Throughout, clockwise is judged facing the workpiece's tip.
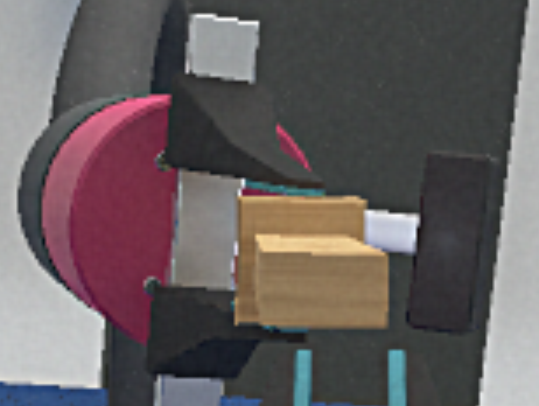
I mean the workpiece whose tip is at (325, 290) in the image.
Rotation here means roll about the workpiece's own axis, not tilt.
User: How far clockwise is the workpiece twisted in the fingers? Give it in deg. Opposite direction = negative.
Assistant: -5

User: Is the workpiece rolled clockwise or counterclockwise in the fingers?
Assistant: counterclockwise
